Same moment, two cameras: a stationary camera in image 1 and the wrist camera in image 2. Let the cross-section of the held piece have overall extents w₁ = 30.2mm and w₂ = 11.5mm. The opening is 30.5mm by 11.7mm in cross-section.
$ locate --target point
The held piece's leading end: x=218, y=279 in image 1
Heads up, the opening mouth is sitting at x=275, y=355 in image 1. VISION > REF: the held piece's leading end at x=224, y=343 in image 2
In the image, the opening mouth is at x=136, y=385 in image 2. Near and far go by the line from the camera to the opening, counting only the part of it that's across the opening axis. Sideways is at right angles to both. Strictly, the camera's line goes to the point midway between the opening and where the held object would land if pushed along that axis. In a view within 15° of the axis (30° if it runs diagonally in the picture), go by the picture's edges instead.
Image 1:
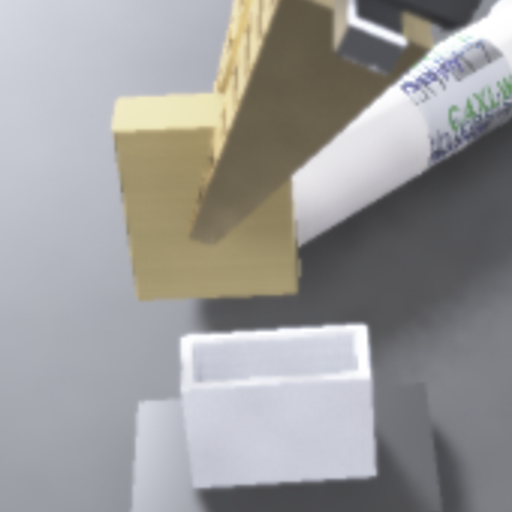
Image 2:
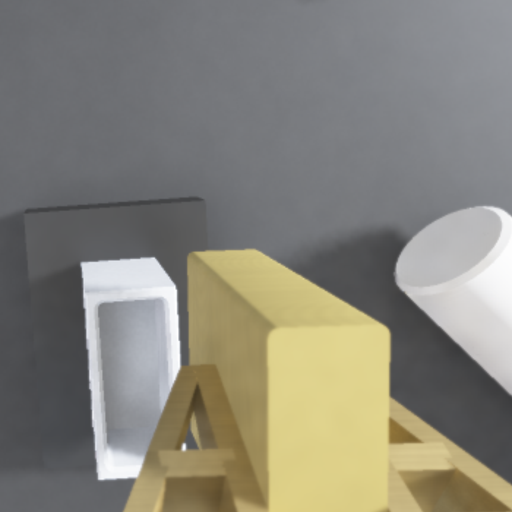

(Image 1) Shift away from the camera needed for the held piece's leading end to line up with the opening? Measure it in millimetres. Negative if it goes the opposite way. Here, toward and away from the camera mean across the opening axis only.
-14.3
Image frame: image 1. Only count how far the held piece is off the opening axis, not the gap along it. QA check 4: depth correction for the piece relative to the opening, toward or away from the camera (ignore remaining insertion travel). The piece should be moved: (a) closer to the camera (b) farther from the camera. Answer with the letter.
a
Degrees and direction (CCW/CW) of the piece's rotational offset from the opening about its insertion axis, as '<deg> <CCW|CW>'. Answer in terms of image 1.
2 CW
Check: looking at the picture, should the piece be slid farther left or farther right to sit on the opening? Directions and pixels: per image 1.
Farther right
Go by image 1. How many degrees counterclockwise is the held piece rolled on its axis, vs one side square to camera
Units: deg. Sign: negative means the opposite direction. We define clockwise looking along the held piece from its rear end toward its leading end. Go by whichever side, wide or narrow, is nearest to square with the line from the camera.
-6
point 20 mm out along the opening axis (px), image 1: x=266, y=266
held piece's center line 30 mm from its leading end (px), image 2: x=301, y=443
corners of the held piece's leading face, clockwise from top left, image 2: x=187, y=251, x=260, y=249, x=261, y=432, x=190, y=434
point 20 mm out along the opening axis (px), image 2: x=153, y=446
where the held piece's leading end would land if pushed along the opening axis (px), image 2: x=211, y=326
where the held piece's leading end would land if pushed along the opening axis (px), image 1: x=222, y=314
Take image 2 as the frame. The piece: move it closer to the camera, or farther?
Farther
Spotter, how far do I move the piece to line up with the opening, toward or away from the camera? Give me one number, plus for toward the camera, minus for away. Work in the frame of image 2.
-3.9 mm
